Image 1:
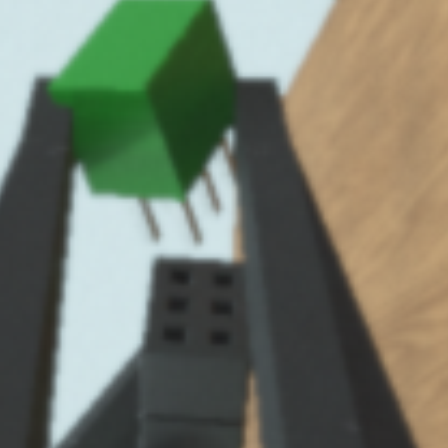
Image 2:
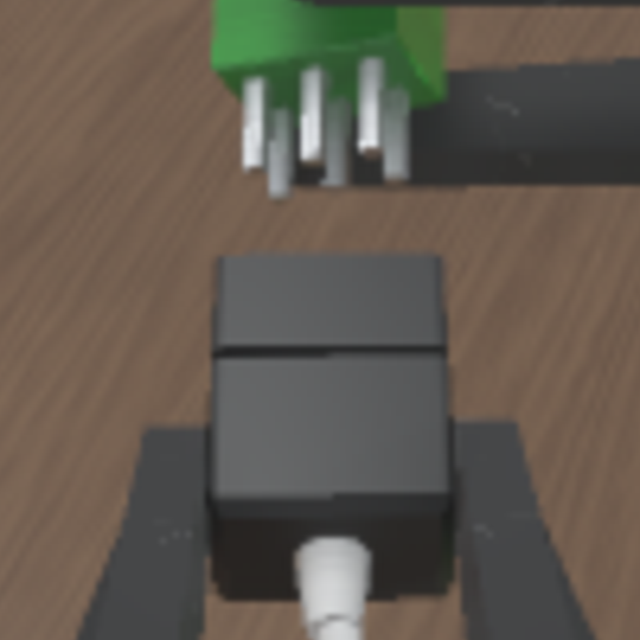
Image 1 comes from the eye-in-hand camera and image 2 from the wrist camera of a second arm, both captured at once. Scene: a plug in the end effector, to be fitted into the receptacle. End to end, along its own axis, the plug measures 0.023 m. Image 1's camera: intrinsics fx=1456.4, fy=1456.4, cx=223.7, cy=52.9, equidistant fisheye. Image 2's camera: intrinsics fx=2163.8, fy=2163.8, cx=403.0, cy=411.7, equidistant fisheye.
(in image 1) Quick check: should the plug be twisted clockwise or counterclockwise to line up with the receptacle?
counterclockwise

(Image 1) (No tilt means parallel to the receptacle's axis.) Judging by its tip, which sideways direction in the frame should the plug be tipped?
Left

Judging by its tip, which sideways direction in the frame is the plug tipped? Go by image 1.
Right

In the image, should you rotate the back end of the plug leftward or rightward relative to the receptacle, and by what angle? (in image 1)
Rightward, 18°

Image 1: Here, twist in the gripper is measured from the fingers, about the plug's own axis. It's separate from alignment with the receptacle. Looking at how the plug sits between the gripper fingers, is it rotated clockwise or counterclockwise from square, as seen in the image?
Clockwise

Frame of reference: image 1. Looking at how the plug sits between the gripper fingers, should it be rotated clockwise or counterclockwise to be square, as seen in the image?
Counterclockwise

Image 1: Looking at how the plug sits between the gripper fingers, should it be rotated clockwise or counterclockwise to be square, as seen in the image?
Counterclockwise

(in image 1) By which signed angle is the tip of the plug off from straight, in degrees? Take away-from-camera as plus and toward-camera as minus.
+2°

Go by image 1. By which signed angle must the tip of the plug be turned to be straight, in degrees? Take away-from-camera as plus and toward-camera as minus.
-2°

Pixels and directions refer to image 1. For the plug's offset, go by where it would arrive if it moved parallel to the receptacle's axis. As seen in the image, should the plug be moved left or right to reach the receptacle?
Right
